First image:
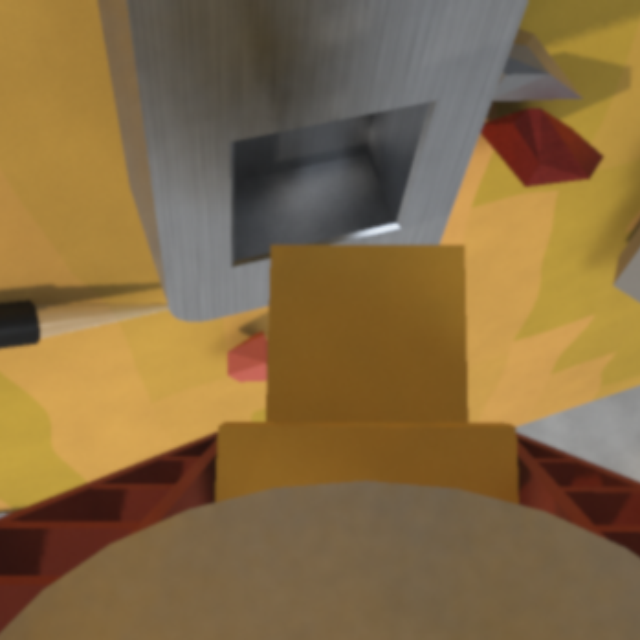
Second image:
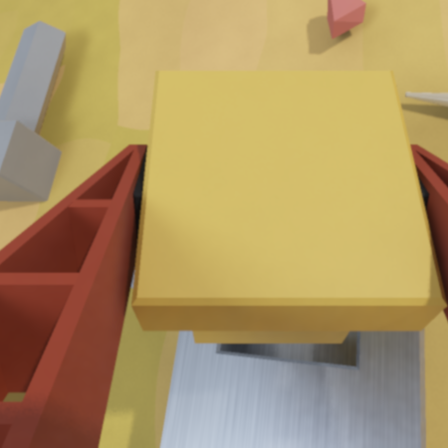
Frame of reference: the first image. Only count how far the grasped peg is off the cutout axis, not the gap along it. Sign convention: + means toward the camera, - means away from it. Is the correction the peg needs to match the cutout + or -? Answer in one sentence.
The correction is -.

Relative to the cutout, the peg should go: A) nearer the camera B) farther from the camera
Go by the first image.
B

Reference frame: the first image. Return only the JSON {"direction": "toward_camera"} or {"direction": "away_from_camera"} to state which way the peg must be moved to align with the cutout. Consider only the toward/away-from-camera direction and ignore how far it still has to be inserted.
{"direction": "away_from_camera"}

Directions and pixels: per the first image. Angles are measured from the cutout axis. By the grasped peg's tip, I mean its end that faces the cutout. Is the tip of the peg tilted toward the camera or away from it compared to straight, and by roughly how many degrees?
Toward the camera, 3°

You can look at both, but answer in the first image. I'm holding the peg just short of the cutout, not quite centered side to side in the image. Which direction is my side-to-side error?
Rightward.

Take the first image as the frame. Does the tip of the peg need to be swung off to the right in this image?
No.

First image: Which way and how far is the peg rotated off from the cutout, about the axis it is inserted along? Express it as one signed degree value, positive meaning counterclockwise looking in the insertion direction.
+9°

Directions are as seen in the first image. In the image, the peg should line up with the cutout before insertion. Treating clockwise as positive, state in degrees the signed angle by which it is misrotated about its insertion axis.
-9°
